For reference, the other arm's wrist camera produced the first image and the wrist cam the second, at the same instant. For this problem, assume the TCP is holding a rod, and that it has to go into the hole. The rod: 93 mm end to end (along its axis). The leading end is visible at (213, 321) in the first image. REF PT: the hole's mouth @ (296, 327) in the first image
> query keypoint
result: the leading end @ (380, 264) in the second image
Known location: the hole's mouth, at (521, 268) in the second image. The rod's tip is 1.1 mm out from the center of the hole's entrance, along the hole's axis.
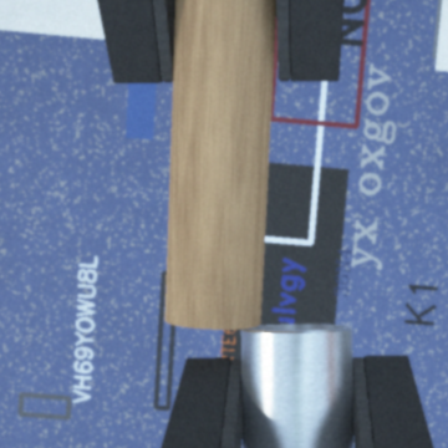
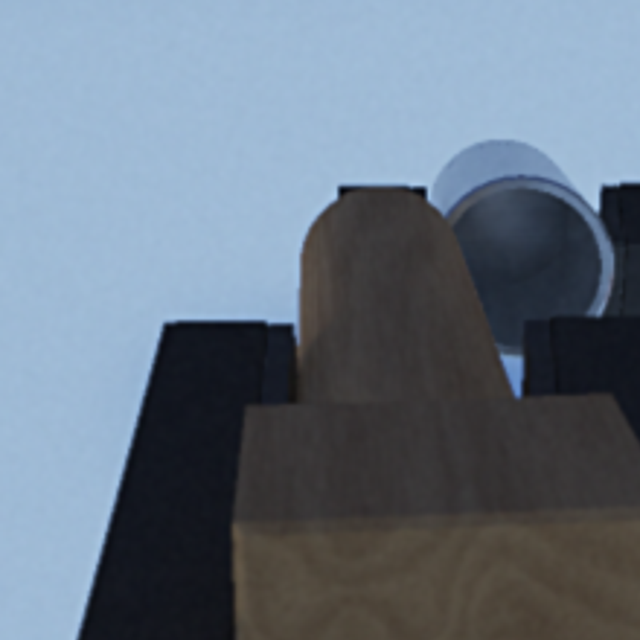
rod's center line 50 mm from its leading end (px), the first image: (225, 33)
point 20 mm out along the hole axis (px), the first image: (295, 215)
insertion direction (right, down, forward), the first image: [0.01, 1.00, 0.02]
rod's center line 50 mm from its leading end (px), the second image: (407, 426)
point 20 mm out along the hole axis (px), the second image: (533, 301)
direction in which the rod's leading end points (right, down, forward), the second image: [-0.09, -0.21, 0.97]
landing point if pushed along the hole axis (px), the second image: (380, 262)
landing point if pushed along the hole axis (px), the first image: (213, 328)
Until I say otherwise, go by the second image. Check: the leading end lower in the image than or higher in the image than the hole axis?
higher
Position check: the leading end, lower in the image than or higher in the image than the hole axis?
higher
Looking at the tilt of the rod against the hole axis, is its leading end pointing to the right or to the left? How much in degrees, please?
left, 4°
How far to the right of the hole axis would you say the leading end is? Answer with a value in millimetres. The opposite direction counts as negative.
-15.0
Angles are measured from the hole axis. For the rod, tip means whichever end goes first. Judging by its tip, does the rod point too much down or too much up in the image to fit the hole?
up
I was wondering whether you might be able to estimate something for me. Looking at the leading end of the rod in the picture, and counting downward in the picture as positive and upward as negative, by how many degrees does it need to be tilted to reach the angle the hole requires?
+5°
